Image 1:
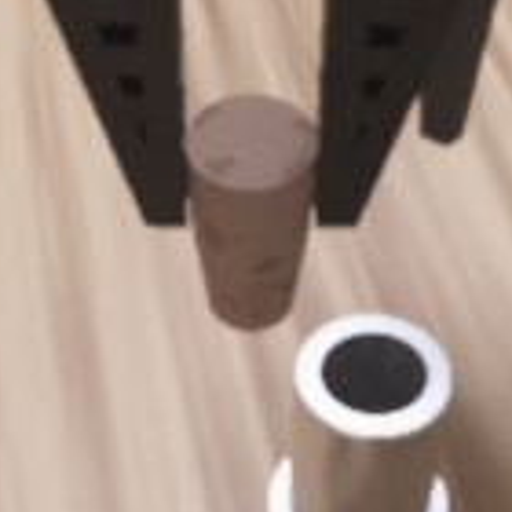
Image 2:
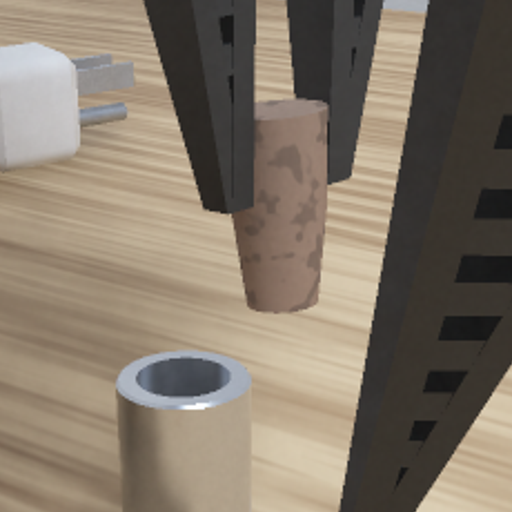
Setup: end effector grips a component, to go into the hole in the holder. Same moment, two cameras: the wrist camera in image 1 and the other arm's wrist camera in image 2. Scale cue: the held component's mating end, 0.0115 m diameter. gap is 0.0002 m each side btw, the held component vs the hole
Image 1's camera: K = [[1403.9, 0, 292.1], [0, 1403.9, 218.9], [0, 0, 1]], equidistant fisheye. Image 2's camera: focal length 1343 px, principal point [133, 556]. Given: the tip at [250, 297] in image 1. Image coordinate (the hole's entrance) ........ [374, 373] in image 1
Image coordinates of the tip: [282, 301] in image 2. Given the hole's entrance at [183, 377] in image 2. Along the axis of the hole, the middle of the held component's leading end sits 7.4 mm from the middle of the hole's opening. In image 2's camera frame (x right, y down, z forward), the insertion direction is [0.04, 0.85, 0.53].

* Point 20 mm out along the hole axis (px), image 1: [389, 238]
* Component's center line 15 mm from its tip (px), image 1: [251, 200]
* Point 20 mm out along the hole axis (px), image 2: [179, 219]
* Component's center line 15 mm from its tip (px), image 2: [277, 180]
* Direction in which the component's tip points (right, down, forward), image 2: [0.09, 0.88, 0.47]
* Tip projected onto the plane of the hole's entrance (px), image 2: [281, 356]
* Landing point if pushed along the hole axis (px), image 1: [250, 344]
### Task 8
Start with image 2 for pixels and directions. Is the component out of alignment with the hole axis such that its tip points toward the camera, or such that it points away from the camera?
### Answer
Toward
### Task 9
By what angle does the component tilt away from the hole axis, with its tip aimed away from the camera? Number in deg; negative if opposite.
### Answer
-4
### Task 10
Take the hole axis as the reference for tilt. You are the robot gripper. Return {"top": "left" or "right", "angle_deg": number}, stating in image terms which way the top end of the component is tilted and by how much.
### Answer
{"top": "left", "angle_deg": 3}
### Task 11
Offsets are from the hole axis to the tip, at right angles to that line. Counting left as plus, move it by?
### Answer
12 mm
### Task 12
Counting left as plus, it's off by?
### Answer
-12 mm
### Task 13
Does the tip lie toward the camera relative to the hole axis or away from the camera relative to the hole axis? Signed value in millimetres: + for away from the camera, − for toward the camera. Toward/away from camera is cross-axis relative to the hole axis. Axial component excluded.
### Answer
6
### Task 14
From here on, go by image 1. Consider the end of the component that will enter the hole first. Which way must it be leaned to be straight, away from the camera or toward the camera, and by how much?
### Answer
Toward the camera, 5°
